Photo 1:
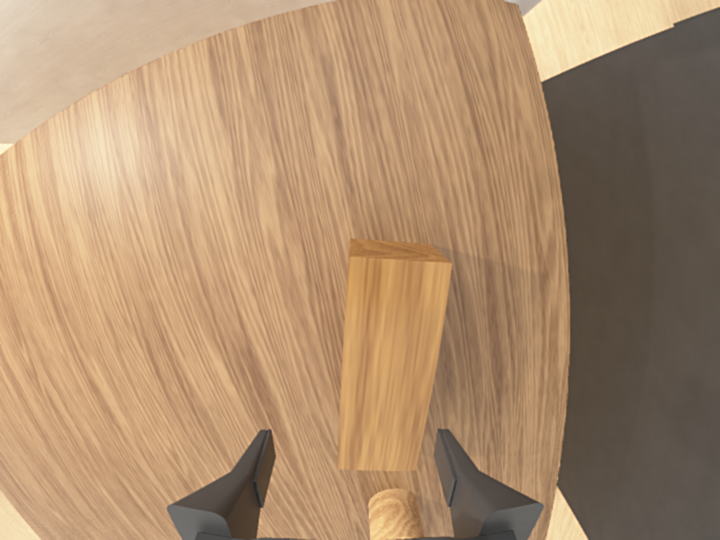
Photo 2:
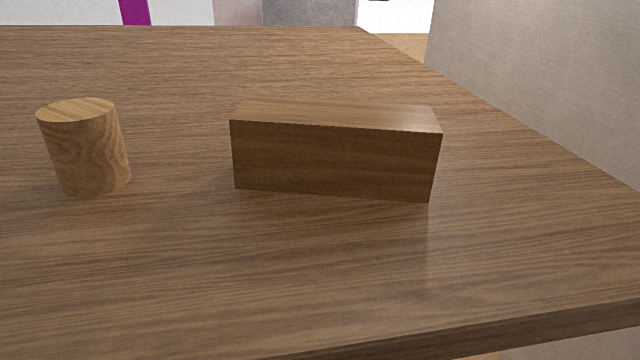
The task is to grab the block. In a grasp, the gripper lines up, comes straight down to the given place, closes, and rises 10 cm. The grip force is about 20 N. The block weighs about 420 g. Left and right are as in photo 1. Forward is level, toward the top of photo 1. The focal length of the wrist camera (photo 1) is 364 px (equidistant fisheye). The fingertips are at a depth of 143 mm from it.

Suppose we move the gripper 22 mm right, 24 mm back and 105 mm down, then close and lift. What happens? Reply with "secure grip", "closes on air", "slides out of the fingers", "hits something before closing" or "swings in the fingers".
secure grip
